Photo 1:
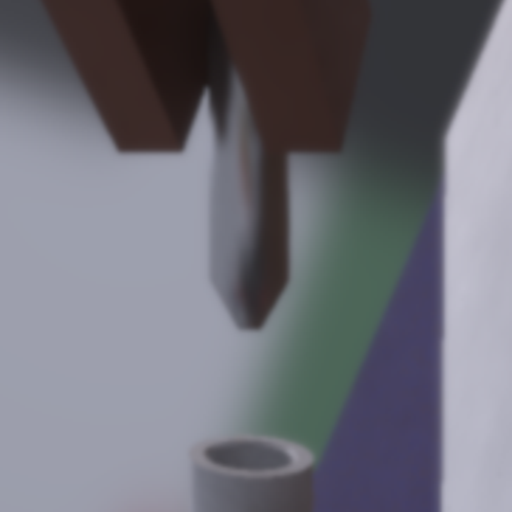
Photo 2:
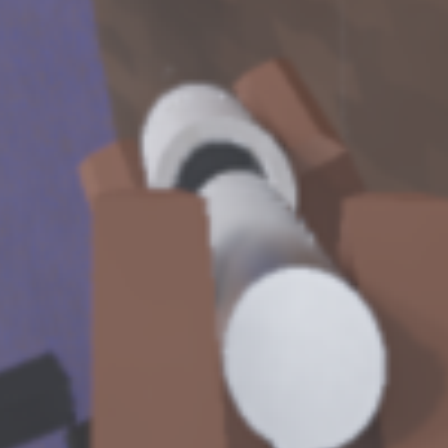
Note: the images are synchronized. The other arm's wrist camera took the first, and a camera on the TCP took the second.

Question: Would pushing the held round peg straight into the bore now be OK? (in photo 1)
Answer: Yes. It's lined up and straight, so guide it straight in.
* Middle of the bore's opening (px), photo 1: (250, 454)
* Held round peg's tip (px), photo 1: (249, 328)
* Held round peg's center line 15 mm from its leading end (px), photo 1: (248, 136)
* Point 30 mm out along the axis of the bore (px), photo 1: (248, 71)
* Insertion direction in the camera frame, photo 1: [0.00, 1.00, -0.01]
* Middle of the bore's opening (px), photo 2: (223, 195)
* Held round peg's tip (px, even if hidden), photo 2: (236, 220)
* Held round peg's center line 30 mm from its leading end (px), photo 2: (294, 339)
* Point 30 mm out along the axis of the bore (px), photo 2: (270, 288)
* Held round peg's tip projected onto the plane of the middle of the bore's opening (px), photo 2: (224, 196)
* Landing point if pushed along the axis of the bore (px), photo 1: (250, 454)
